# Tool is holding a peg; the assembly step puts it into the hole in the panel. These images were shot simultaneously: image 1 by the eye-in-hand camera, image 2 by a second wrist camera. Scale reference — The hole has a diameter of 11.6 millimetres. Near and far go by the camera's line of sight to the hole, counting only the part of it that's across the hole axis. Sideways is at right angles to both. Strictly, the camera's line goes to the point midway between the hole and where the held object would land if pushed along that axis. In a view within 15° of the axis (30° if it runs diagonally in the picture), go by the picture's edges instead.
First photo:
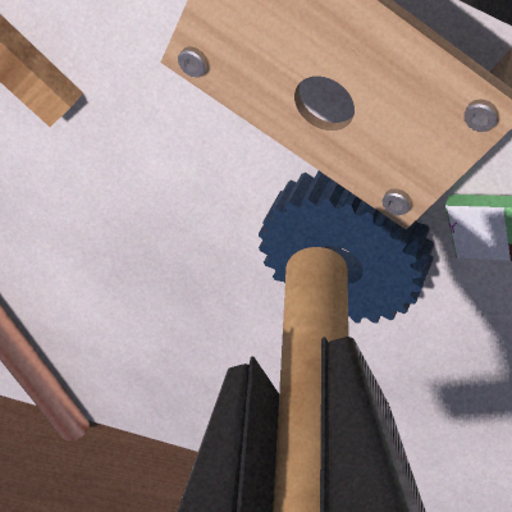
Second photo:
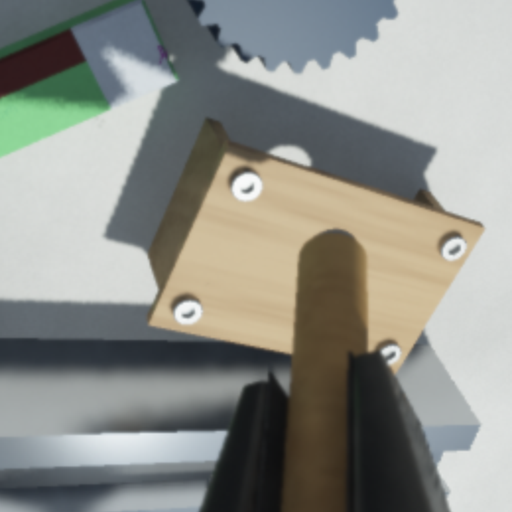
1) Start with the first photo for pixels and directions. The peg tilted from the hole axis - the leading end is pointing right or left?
left
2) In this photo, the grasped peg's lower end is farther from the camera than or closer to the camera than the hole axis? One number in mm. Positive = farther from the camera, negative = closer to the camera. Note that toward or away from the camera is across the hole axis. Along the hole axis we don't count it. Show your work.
The first photo: leading end at [316, 266], hole at [324, 104]
The second photo: leading end at [332, 255], hole at [329, 255]
Let g be the gap along the axis, d the offset away from the first photo's camera, and s the offset to the right in the first photo
s ≈ 12.5 mm
In the first photo it looks 24.8 mm out along the axis: 0.66 g + 0.75 d - 0.04 s = 24.8
In the second photo it looks 0.3 mm out along the axis: 0.62 g - 0.56 d - 0.55 s = 0.3
Solving: g = 23.4 mm, d = 13.1 mm
Answer: 13.1
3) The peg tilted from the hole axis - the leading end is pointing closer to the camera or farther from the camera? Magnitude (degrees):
farther, 13°
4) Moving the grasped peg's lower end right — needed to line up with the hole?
no
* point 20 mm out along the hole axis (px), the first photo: [283, 175]
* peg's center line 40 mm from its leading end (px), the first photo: [313, 449]
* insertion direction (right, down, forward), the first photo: [0.35, -0.75, 0.57]
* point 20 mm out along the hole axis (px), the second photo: [365, 317]
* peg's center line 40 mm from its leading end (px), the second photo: [327, 459]
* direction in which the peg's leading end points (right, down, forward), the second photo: [0.01, -0.73, 0.69]
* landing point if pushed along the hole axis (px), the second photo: [291, 183]
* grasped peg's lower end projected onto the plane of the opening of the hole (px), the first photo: [357, 182]
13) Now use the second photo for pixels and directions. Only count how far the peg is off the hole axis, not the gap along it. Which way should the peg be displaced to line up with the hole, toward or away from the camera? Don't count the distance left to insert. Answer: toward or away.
away
